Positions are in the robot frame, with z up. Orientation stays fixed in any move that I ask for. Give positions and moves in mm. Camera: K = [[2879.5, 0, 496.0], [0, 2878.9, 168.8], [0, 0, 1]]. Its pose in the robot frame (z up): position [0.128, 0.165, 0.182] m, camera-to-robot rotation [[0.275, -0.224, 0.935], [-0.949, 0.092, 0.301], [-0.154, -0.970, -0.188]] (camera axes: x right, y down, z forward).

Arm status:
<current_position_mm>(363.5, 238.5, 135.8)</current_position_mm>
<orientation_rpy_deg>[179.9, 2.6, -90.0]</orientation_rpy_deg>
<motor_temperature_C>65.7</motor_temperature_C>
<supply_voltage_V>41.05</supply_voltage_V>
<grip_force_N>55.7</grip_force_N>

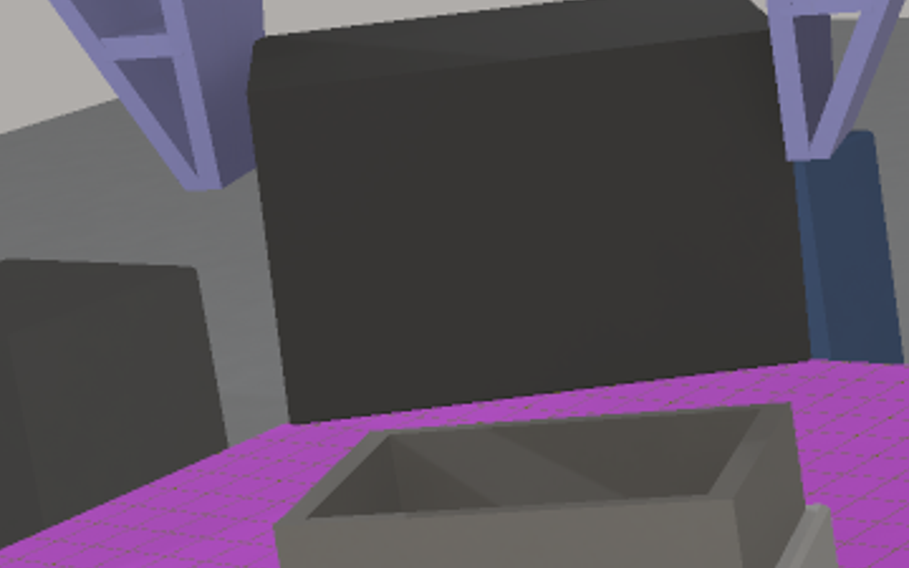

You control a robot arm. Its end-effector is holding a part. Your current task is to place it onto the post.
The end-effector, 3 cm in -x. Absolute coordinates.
(333.5, 238.5, 135.8)

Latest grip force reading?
55.7 N
